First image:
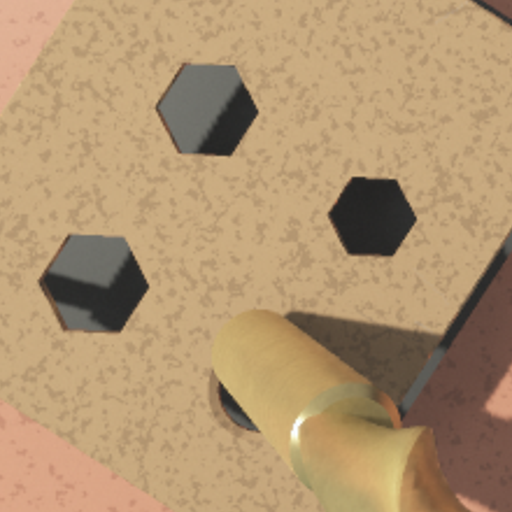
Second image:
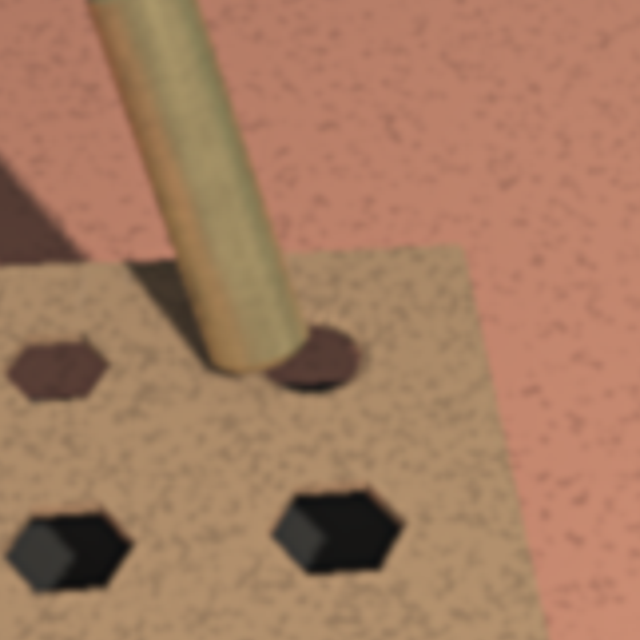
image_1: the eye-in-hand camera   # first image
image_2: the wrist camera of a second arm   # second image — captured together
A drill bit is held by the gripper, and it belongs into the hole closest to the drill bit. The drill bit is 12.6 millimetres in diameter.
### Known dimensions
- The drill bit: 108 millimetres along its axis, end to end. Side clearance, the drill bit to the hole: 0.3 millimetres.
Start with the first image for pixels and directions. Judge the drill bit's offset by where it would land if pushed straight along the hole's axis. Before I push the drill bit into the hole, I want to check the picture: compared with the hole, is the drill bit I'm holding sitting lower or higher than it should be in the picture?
higher
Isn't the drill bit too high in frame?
Yes
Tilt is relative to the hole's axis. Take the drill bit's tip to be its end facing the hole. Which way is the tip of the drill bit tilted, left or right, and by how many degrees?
Left, 29.5 degrees
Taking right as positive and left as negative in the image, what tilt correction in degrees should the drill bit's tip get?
29.5°
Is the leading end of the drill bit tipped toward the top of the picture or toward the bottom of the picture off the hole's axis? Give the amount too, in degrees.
up, 0.9°
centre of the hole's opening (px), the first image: [259, 391]
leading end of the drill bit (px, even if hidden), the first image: [253, 349]
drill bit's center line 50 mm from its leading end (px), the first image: [355, 447]
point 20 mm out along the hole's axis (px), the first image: [212, 430]
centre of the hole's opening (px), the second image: [309, 352]
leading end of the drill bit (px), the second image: [263, 355]
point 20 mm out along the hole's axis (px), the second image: [309, 233]
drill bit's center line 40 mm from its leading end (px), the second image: [157, 45]
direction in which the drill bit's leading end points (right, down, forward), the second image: [0.24, 0.84, 0.48]
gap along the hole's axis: 3.5 mm
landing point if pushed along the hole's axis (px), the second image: [264, 375]
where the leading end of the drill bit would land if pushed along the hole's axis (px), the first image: [260, 344]
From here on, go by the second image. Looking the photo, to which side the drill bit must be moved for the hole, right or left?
Right
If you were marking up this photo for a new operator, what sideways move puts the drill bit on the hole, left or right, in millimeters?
Right, 5.7 mm
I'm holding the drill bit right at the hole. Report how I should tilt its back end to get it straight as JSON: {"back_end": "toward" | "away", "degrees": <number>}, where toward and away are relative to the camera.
{"back_end": "toward", "degrees": 24.4}
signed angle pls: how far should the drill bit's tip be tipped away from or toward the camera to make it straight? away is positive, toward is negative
+24.4°
